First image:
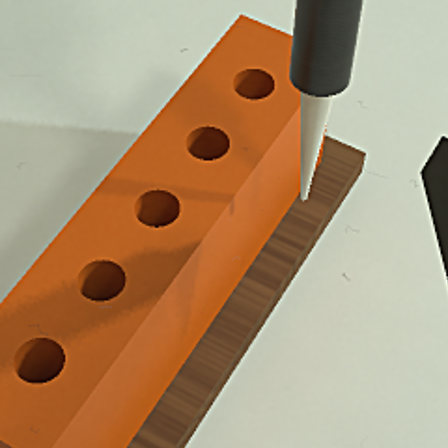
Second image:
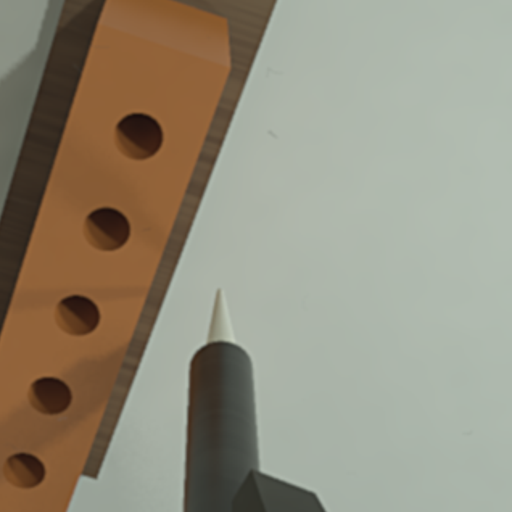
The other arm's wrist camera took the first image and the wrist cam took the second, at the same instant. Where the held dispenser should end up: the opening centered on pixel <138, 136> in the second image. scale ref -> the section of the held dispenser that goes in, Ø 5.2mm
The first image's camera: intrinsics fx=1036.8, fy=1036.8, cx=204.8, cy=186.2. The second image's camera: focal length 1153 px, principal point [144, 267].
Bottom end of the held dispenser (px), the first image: [303, 197]
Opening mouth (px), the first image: [253, 83]
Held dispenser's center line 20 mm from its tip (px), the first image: [315, 109]
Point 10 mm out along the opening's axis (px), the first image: [256, 43]
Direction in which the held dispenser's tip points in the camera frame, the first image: [-0.01, 0.65, 0.76]
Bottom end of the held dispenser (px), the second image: [219, 291]
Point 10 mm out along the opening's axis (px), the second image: [134, 159]
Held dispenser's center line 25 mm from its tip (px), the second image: [220, 363]
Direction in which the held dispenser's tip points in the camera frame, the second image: [0.06, -0.37, 0.93]
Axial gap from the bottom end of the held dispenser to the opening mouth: 2.1 mm
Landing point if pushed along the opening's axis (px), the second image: [219, 285]
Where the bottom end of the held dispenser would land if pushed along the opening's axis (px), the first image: [302, 205]

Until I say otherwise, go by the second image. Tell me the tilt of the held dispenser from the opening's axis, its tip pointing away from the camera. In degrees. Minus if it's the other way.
3

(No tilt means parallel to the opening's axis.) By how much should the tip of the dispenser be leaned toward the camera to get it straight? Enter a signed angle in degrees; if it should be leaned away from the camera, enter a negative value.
3°

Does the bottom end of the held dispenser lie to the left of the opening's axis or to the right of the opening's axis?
Right

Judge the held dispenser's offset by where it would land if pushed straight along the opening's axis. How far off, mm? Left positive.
-13.6 mm

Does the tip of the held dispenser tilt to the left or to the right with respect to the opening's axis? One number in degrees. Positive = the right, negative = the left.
1

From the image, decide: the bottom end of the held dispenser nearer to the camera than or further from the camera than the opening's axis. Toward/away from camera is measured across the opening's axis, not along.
Further

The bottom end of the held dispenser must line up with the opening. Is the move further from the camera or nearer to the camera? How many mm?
23.9 mm nearer
